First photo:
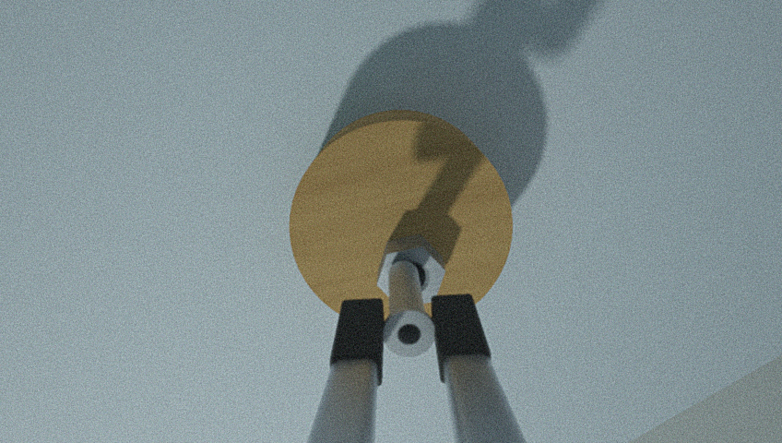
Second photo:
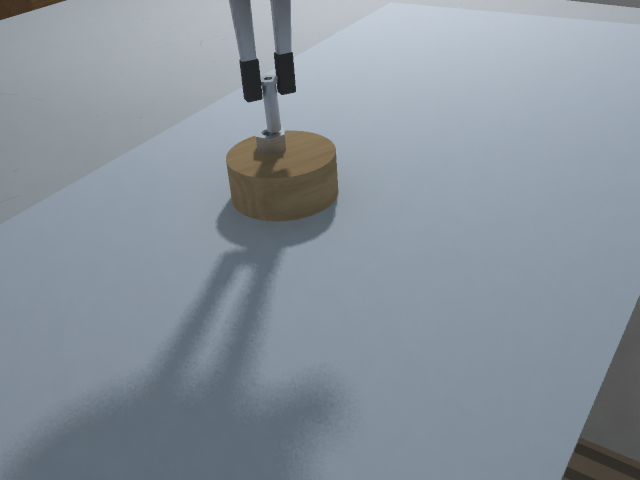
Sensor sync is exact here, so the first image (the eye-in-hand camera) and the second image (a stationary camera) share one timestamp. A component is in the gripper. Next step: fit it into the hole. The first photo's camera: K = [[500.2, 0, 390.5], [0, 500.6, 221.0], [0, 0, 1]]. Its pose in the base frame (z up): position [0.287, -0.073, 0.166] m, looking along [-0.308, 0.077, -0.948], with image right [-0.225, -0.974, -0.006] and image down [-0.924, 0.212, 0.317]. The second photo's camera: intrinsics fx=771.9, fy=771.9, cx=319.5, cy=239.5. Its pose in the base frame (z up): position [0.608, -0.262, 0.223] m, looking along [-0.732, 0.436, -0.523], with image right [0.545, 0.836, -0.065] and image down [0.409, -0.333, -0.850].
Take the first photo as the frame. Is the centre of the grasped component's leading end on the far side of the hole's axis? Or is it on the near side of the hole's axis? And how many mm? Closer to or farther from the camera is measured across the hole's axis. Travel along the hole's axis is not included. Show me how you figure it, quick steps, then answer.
The first photo: tip at (403,274), hole at (411,278)
The second photo: tip at (274,129), hole at (270,132)
Let g be the gap along the axis, d the offset away from the first photo's camera, and s the offset to the right in the first photo
s ≈ -2.1 mm
In the first photo it looks -1.1 mm out along the axis: 0.42 g + 0.91 d + 0.02 s = -1.1
In the second photo it looks 1.3 mm out along the axis: 0.92 g + 0.38 d - 0.12 s = 1.3
Solving: g = 2.0 mm, d = -2.1 mm
Final answer: 2.1 mm to the near side

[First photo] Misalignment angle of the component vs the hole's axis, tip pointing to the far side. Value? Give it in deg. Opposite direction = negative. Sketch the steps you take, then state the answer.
Tip at (403,274)
30 mm back along its center line: (408,329)
If it were straight, that would be at (405,332)
The difference has a component of 2.6 px to the near side
At about 4.03 px/mm, that's 2.6 / 4.03 = 0.6 mm
Its tail end leans asin(0.6 / 30) = 1° that way, so its tip points to the far side
Final answer: 1

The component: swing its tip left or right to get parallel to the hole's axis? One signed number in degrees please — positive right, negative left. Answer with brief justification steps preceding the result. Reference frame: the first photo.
Tip at (403,274)
30 mm back along its center line: (408,329)
If it were straight, that would be at (405,332)
The difference has a component of 3.3 px right
At about 4.58 px/mm, that's 3.3 / 4.58 = 0.7 mm
Its tail end leans asin(0.7 / 30) = 1° that way, so its tip points left
Final answer: 1
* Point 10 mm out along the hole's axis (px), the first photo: (412,294)
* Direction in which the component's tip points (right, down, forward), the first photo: [-0.02, -0.30, 0.96]
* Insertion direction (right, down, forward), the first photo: [0.01, -0.32, 0.95]
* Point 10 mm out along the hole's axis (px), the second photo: (268,116)
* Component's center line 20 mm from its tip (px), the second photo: (270,98)
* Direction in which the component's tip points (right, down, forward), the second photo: [0.08, 0.83, 0.55]
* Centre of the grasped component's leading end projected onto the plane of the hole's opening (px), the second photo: (274,132)
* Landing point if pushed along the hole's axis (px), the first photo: (403,271)
